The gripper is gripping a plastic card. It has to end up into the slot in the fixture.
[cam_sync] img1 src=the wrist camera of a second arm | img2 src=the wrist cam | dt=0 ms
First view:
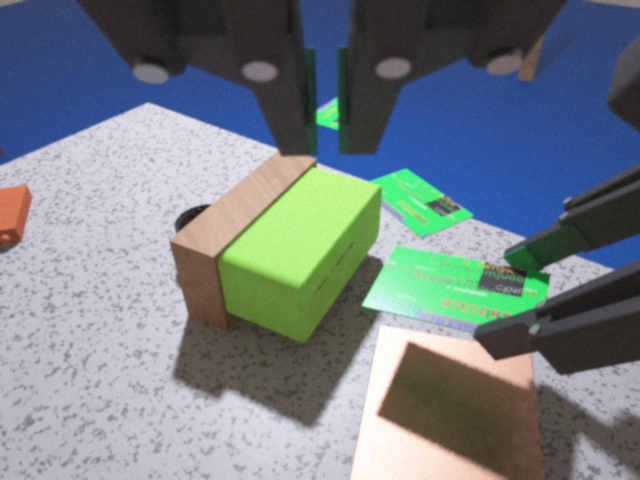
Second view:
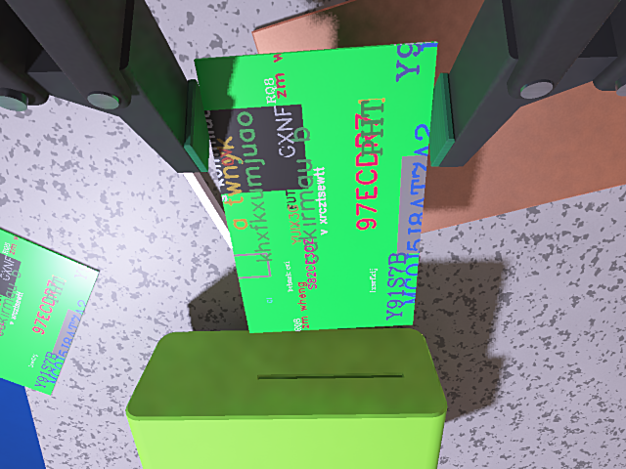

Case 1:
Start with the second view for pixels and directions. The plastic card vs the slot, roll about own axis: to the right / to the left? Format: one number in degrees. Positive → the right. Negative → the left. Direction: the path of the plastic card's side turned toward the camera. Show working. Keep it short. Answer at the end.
Across its leading end, its midline runs from [254, 332] to [408, 324]
Matched to the slot, that would run from [254, 331] to [408, 324]
So it's rolled about 1° to the right
So: 1
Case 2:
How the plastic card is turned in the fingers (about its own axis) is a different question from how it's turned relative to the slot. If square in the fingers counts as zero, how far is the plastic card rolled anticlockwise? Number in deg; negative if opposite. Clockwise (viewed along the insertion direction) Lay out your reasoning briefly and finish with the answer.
Across its leading end, its midline runs from [254, 332] to [408, 324]
Square in the fingers, that would run from [254, 331] to [408, 324]
So it's rolled about 1° anticlockwise
So: 1
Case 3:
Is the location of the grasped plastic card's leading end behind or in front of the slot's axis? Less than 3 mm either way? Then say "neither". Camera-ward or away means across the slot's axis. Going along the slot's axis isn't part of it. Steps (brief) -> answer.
The second view: leading end at [330, 328], slot at [330, 376]
The first view: leading end at [380, 273], slot at [334, 268]
Let g be the gap along the axis, d the offset away from the second view's camera, and s the offset to the right in the second view
s ≈ 0.3 mm
In the second view it looks 15.2 mm out along the axis: 0.71 g + 0.7 d = 15.2
In the first view it looks -5.4 mm across the axis (down is positive): 0.72 d + 0.69 s = -5.4
Solving: g = 29.1 mm, d = -7.8 mm
So: In front
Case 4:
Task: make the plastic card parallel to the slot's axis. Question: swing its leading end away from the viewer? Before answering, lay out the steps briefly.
Leading end at [330, 328]
50 mm back along its center line: [322, 194]
If it were straight, that would be at [329, 185]
The difference has a component of 7.5 px toward the viewer
At about 1.27 px/mm, that's 7.5 / 1.27 = 5.9 mm
Its tail end leans asin(5.9 / 50) = 7° that way, so its leading end points away from the viewer
So: No
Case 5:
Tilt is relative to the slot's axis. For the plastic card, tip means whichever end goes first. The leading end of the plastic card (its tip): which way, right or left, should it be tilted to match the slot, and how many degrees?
Left, 2°
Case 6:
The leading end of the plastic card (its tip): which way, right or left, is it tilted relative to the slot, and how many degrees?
Right, 2°
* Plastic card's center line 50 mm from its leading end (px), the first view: [470, 293]
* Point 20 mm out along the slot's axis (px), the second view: [329, 334]
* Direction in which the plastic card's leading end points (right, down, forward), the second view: [0.07, 0.83, 0.56]
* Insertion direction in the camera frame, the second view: [0.03, 0.89, 0.46]
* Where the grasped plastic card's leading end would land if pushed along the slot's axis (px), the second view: [331, 391]
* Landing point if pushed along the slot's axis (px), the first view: [334, 258]
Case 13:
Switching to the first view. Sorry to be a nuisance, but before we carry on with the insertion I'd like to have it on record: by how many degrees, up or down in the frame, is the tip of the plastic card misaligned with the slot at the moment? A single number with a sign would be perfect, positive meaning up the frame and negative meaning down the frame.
-6°
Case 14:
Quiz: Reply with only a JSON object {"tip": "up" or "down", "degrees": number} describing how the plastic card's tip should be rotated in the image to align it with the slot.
{"tip": "up", "degrees": 6}
